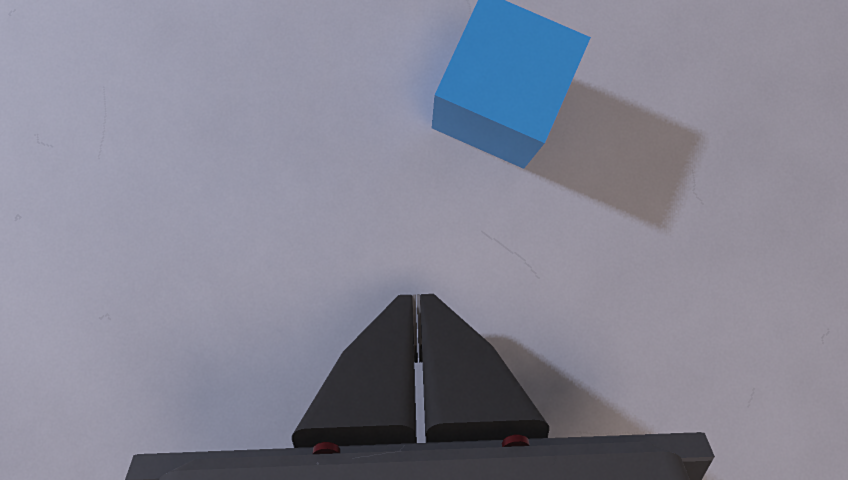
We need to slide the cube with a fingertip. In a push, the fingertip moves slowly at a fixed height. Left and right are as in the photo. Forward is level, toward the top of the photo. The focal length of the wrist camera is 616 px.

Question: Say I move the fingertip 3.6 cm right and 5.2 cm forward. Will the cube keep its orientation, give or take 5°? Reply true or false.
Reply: false
